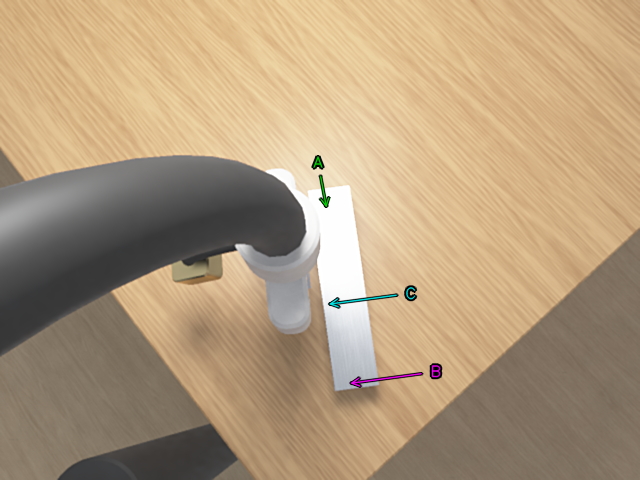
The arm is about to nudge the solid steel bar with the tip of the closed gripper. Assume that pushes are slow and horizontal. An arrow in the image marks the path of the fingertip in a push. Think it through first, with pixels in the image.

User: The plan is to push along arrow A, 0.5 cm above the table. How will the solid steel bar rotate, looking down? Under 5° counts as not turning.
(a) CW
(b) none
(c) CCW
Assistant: Center of mass: (341, 286)
Path: (320, 176) to (326, 206)
The line of the push goes through the center of mass.
That leaves almost no lever to turn it.
Answer: b
